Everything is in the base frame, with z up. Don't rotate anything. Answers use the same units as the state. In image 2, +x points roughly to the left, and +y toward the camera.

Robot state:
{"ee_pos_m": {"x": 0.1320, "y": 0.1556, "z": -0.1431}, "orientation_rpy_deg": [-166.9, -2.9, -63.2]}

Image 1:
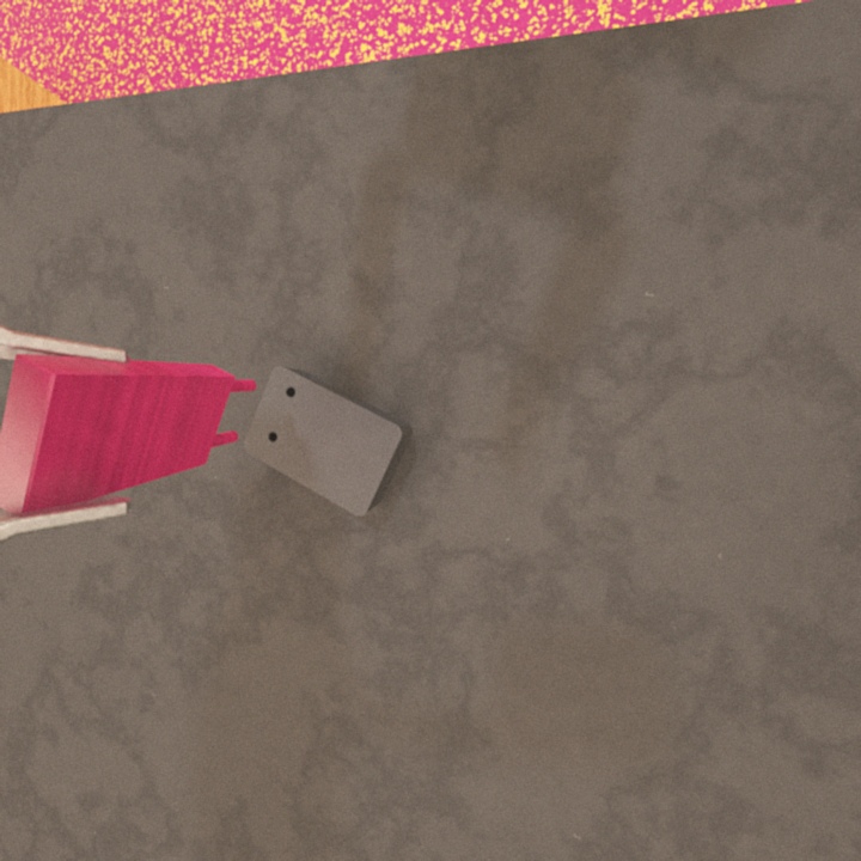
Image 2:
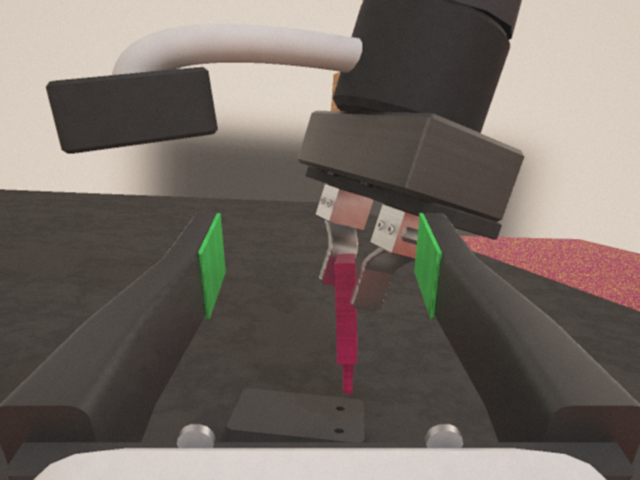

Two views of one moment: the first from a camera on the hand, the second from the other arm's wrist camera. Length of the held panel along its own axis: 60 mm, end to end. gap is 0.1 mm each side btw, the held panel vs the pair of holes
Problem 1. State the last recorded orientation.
[-166.9, -2.9, -63.2]
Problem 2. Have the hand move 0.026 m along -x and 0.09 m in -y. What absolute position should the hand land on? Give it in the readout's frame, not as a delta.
{"x": 0.1060, "y": 0.0656, "z": -0.1431}
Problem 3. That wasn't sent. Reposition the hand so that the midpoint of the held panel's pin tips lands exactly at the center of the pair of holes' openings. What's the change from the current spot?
{"x": 0.0028, "y": -0.0002, "z": -0.0182}
